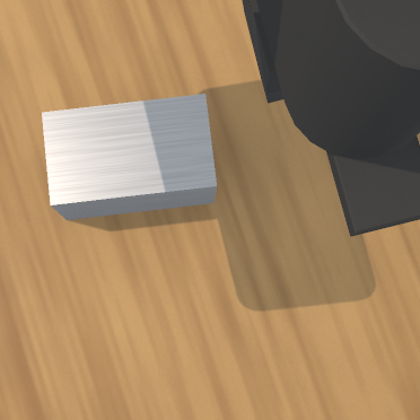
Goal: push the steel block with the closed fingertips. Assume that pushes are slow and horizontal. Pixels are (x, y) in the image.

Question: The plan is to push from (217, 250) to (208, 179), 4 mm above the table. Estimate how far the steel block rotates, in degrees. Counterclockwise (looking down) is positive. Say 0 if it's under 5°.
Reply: 25
